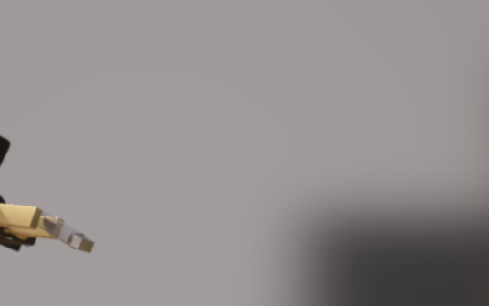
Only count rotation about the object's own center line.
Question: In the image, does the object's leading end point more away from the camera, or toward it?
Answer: toward
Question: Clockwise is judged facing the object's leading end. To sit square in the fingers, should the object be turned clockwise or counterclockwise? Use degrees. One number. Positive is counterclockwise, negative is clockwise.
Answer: -7.2
